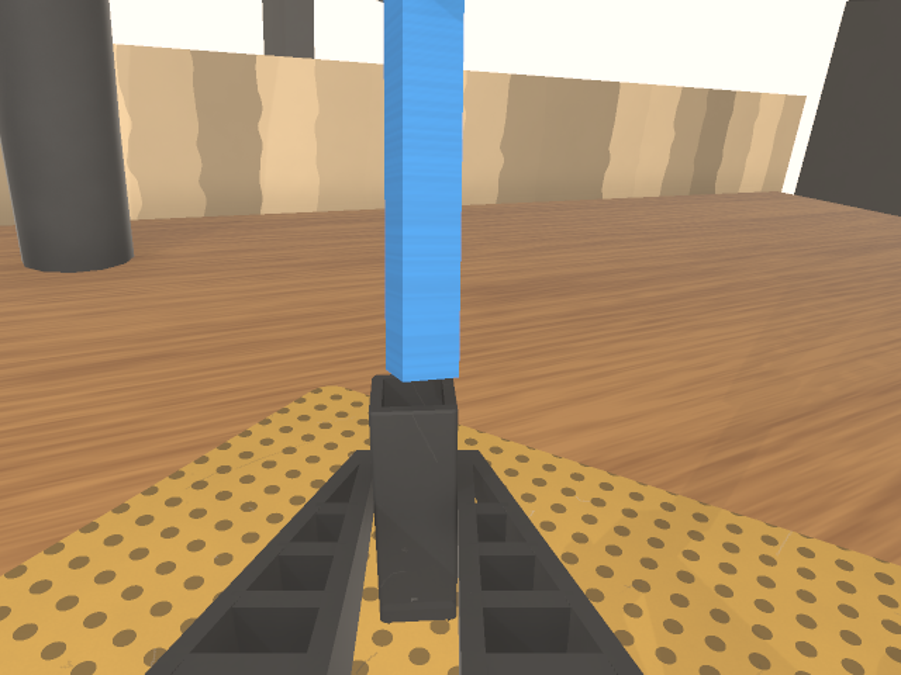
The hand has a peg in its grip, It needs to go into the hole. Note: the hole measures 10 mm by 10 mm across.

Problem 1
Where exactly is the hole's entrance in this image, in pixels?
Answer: [412, 391]
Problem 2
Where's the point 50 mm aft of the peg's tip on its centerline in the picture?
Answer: [422, 25]
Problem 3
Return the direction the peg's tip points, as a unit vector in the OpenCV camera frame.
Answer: [-0.01, 0.99, 0.17]
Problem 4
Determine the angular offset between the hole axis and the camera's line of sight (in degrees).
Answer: 62°
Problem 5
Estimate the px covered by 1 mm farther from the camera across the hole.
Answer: 2.8
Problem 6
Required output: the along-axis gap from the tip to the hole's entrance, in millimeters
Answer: 6 mm
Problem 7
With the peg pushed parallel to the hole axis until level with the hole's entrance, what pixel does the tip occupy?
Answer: [422, 408]
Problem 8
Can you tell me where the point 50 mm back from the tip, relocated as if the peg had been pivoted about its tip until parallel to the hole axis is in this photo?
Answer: [414, 9]
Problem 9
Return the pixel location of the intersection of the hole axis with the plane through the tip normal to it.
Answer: [411, 357]
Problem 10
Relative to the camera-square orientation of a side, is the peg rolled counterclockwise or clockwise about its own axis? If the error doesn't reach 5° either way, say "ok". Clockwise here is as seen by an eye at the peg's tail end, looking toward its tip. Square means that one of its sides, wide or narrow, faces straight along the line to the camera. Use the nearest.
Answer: counterclockwise
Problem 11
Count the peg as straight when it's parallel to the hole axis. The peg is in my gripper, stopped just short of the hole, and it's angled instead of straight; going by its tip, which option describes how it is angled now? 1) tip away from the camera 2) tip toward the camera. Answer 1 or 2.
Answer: 2
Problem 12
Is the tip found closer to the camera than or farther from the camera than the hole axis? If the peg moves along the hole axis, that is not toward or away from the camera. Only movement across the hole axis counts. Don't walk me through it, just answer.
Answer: closer
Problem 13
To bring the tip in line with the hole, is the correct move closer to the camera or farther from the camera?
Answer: farther
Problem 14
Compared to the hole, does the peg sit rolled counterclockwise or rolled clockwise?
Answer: counterclockwise
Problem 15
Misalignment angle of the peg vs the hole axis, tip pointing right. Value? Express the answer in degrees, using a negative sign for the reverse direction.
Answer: -1
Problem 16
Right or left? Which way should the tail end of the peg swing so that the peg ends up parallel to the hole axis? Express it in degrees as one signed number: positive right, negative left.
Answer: -1
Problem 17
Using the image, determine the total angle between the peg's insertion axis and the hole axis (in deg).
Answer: 13°
